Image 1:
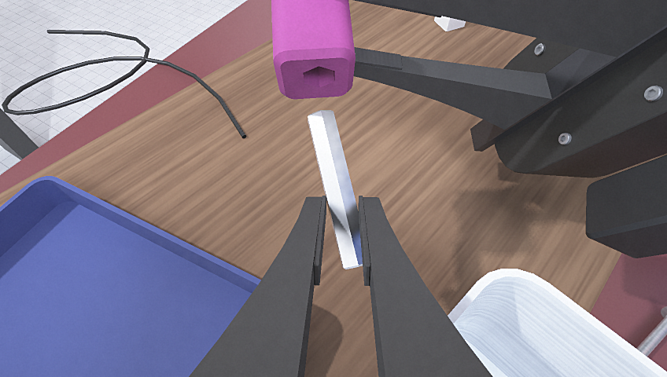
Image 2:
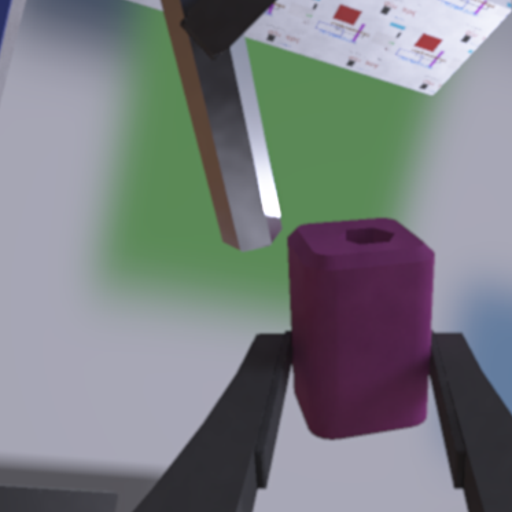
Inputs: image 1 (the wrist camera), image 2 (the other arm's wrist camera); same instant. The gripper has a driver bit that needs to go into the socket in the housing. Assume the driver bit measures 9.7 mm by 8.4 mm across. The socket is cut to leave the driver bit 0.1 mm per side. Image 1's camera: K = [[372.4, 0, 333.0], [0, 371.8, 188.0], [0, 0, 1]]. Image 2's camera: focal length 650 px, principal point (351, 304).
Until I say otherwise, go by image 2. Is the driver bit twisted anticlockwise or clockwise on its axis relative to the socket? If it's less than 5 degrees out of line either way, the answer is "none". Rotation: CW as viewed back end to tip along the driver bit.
none
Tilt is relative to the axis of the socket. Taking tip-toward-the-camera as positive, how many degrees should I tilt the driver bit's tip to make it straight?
11 degrees
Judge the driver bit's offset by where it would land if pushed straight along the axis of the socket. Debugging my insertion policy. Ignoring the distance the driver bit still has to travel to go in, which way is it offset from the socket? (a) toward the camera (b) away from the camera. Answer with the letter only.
a
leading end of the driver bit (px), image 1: (319, 114)
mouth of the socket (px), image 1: (319, 77)
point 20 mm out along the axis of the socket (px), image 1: (324, 142)
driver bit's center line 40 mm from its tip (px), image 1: (348, 234)
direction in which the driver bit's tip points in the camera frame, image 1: [-0.23, -0.96, 0.15]
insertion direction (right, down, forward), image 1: [-0.08, -0.95, 0.31]
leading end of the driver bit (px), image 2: (253, 238)
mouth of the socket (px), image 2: (366, 235)
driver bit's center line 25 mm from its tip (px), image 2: (217, 79)
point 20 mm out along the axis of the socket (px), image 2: (367, 111)
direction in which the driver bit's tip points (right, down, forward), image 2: [0.12, 0.82, 0.56]
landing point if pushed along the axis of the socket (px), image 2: (253, 244)
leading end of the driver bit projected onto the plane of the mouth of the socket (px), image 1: (319, 111)
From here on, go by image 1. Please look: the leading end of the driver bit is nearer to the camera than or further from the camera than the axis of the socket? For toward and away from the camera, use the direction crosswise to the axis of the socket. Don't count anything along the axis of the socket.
further
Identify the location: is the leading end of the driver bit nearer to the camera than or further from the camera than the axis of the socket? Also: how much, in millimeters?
further, 19 mm
